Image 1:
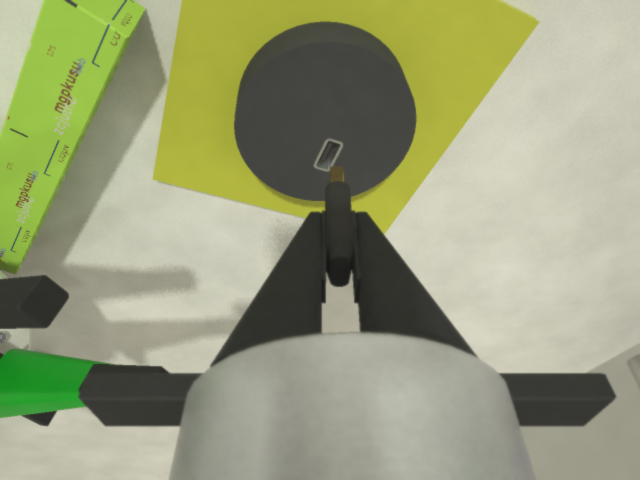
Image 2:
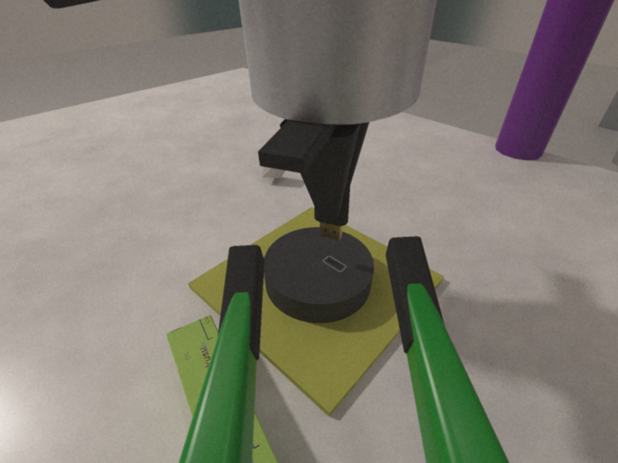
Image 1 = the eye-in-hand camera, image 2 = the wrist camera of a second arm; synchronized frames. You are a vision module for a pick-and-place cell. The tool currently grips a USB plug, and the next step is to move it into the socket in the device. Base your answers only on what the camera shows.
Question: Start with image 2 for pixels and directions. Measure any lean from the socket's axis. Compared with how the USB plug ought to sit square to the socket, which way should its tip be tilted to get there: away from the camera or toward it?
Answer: Toward it
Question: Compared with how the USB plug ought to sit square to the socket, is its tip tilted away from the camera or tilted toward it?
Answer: Away from the camera
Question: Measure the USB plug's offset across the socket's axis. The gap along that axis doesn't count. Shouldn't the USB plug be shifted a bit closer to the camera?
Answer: Yes
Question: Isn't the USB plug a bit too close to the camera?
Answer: No
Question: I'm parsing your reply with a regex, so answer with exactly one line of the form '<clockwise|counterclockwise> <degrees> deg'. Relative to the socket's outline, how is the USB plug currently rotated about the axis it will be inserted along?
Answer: counterclockwise 22 deg
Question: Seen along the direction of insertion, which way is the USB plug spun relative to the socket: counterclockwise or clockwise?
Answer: It's spun counterclockwise.
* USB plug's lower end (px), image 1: (336, 179)
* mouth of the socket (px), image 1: (328, 155)
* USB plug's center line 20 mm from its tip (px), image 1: (337, 219)
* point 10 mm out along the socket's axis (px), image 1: (330, 171)
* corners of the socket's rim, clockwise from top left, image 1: (328, 140), (341, 144), (327, 169), (315, 166)
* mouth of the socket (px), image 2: (334, 263)
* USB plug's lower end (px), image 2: (330, 236)
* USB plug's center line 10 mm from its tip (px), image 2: (331, 222)
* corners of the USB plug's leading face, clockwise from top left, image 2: (322, 231), (342, 235), (339, 240), (319, 236)
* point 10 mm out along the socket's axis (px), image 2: (335, 251)
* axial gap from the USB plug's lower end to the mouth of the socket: 19 mm
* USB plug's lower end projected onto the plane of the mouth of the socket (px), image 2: (329, 260)
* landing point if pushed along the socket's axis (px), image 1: (331, 147)
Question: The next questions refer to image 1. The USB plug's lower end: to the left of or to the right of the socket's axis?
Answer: right
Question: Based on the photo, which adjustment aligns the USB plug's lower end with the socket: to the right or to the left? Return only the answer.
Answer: left
